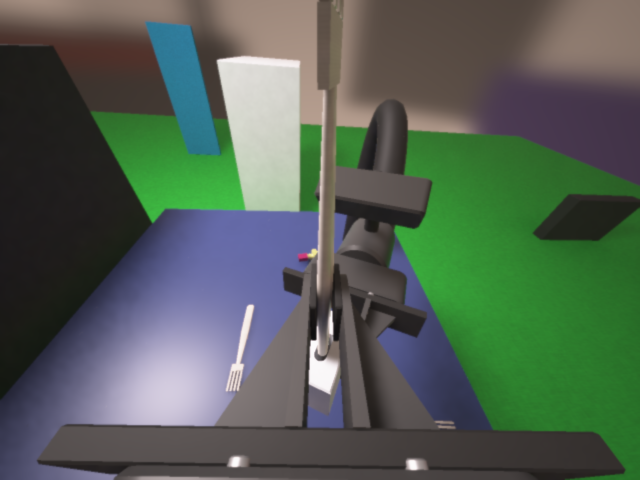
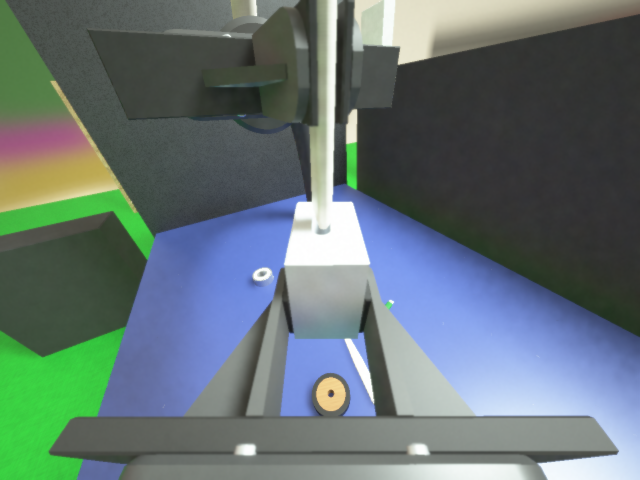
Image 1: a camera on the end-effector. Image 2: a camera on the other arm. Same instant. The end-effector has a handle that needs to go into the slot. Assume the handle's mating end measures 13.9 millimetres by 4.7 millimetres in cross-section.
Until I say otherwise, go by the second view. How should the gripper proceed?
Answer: Turn the handle 13° clockwise, as seen from its back end. Then guide it straight in.
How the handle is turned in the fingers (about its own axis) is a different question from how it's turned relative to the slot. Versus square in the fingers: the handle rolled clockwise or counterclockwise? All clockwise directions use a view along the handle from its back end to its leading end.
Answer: clockwise
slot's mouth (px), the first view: [323, 346]
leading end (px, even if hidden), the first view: [323, 345]
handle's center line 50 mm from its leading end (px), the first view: [325, 284]
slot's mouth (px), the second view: [321, 223]
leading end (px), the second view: [321, 223]
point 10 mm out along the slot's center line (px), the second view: [321, 197]
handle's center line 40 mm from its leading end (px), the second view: [320, 89]
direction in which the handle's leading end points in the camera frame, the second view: [0.01, 0.82, 0.57]
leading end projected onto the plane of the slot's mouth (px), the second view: [321, 223]
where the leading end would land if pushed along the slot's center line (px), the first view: [323, 345]
